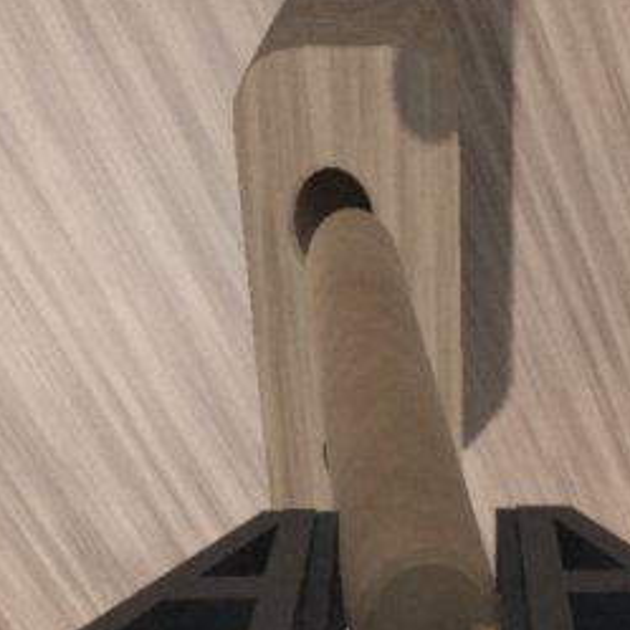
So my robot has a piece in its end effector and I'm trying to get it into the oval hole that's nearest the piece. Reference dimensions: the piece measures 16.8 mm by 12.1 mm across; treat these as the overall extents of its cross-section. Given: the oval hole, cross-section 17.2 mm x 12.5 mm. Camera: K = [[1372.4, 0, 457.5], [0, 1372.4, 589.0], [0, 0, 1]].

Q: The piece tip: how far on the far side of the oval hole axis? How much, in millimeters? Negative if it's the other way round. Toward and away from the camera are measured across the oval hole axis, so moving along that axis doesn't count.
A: -8
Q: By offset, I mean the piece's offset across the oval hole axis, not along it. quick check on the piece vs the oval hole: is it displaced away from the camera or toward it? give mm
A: toward the camera, 8 mm
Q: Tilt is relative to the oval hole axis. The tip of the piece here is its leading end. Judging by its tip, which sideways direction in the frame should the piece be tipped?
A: Right
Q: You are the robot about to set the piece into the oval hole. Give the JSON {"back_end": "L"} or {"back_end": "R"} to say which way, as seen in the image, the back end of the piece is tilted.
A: {"back_end": "R"}
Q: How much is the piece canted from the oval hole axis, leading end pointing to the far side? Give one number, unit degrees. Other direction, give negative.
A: +2
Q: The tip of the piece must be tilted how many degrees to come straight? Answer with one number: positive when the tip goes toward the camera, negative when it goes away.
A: +2°
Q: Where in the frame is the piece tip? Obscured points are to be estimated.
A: (353, 271)
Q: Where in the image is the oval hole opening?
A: (333, 224)
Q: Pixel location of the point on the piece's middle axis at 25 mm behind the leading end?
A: (368, 347)
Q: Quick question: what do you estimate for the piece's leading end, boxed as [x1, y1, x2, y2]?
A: [312, 213, 393, 326]
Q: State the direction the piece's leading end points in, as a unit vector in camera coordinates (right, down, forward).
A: [-0.13, -0.53, 0.84]
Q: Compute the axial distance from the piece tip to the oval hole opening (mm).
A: 40
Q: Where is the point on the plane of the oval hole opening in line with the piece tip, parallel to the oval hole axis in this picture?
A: (366, 181)
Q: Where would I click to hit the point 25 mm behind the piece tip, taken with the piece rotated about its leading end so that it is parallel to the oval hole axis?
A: (341, 348)
